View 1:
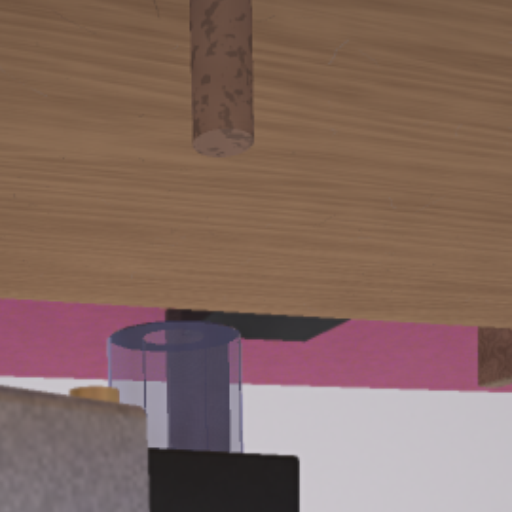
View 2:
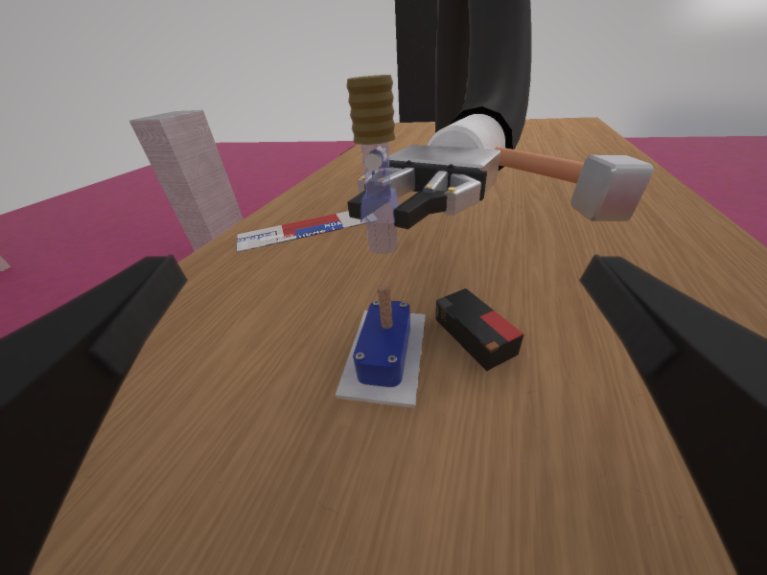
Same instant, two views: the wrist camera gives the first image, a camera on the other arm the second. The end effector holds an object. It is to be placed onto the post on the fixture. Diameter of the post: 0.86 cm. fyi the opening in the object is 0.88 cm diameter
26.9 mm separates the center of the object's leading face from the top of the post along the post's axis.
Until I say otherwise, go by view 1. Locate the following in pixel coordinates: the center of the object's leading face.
(173, 337)
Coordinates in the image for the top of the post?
(223, 143)
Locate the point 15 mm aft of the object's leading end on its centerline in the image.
(176, 444)
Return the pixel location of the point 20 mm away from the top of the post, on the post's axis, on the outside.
(226, 289)
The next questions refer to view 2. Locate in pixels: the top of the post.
(383, 286)
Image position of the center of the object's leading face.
(383, 247)
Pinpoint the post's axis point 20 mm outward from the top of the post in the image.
(381, 262)
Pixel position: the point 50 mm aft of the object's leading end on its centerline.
(376, 169)
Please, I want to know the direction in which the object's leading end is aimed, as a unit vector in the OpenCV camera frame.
[0.07, 0.80, 0.59]
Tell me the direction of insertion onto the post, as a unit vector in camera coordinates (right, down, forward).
[0.07, 0.80, 0.59]
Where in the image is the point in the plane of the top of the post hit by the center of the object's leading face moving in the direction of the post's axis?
(386, 280)
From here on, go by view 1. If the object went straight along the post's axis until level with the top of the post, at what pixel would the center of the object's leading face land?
(169, 138)
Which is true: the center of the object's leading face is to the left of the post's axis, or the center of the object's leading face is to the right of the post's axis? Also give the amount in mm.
Left, 8 mm
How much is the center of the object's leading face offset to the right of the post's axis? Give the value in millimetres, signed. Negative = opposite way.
-8
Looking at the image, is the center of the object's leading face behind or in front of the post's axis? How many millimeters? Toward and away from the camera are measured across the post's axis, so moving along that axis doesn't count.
In front, 2 mm
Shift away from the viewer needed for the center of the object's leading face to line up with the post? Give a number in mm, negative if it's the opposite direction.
+2
